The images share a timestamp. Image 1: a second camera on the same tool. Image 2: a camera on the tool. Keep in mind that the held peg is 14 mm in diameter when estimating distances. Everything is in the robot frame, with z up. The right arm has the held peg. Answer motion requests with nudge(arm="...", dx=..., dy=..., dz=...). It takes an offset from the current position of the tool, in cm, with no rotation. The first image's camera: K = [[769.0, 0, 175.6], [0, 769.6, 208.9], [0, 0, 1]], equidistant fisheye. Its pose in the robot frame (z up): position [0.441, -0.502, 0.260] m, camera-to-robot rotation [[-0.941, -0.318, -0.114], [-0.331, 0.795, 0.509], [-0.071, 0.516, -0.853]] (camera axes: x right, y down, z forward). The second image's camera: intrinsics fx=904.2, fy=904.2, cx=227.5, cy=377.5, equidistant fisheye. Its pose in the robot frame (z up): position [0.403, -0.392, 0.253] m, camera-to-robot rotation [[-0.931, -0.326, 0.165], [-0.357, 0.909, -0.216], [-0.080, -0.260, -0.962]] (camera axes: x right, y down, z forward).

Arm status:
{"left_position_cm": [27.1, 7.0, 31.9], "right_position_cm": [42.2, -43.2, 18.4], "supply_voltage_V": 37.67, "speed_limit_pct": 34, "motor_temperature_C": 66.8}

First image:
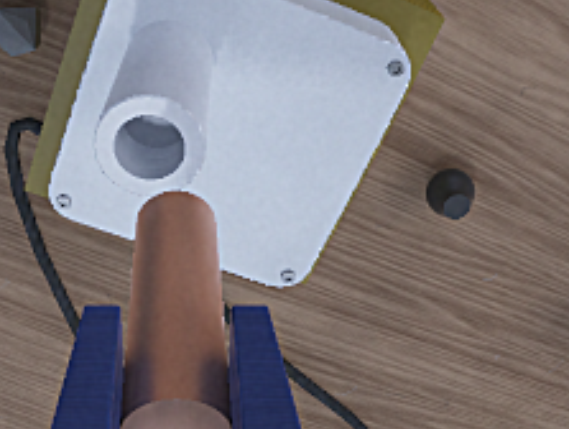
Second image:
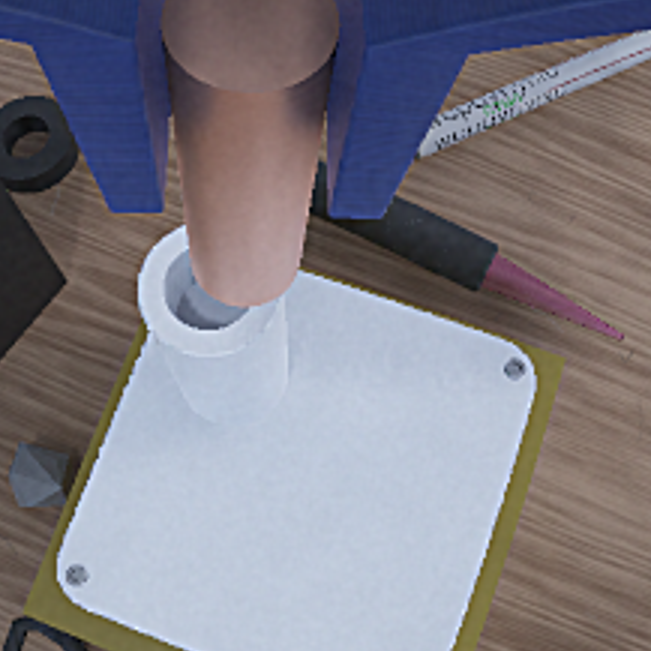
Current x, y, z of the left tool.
[27.1, 7.0, 31.9]
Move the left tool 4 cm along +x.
nudge(arm="left", dx=4.0, dy=0.0, dz=0.0)
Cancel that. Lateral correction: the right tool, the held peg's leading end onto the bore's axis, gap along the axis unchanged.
nudge(arm="right", dx=0.8, dy=-0.2, dz=0.0)
